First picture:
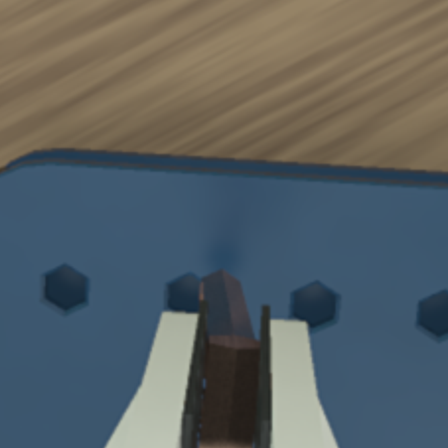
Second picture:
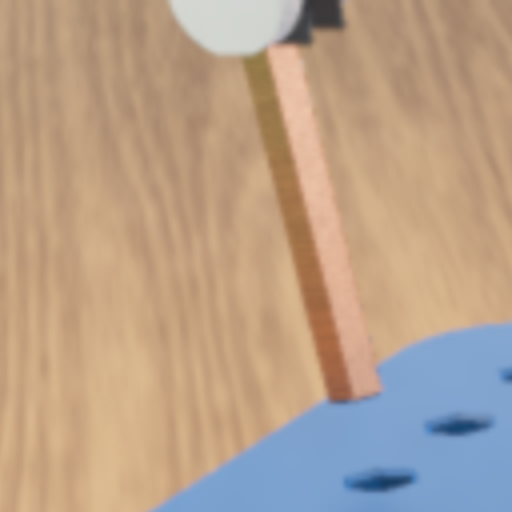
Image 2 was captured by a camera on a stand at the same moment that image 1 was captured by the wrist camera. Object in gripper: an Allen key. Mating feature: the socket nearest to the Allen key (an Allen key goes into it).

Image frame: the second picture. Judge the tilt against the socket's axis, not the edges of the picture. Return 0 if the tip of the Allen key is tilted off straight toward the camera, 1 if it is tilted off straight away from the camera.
0
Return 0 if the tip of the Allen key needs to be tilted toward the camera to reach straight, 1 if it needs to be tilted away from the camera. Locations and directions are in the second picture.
1
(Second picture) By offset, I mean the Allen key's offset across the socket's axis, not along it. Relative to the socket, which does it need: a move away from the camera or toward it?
toward
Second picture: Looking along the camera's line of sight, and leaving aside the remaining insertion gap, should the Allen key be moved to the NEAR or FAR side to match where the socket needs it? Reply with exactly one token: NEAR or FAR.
NEAR
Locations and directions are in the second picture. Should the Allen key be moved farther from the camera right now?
No
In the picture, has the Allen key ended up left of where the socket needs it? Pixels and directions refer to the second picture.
Yes
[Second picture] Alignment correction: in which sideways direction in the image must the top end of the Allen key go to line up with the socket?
Right
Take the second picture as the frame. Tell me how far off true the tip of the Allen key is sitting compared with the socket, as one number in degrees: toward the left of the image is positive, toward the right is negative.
-6°
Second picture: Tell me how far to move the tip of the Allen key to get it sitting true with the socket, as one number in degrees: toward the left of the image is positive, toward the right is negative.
6°
